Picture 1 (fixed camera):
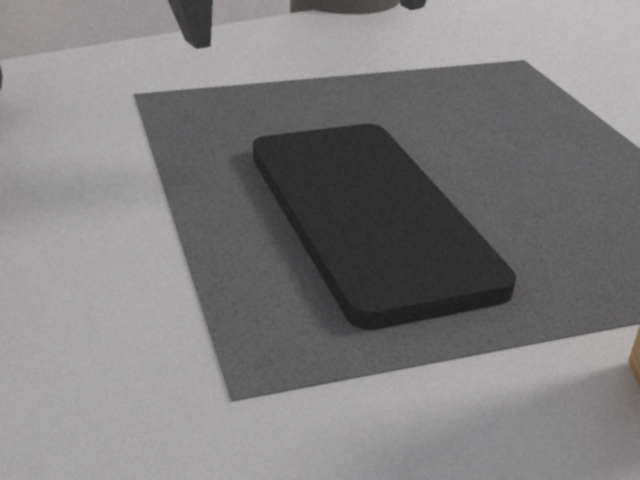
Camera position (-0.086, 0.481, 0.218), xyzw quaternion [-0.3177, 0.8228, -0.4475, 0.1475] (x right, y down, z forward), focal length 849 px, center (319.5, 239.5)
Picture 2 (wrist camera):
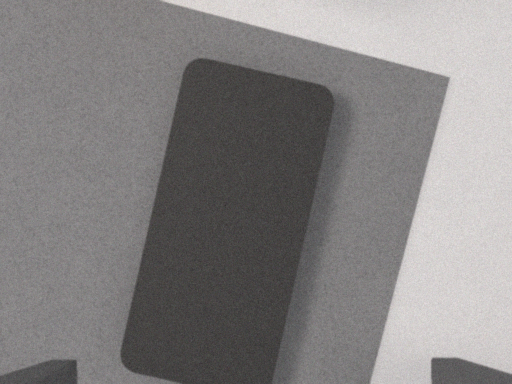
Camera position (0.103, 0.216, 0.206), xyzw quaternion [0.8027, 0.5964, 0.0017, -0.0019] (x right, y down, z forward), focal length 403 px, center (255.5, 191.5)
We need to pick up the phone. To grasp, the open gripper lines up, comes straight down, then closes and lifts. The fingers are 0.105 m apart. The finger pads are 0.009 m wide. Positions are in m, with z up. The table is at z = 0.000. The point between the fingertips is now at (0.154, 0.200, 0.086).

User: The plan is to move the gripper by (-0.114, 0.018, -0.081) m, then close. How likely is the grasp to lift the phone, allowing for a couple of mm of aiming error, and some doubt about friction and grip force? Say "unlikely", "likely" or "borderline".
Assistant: unlikely
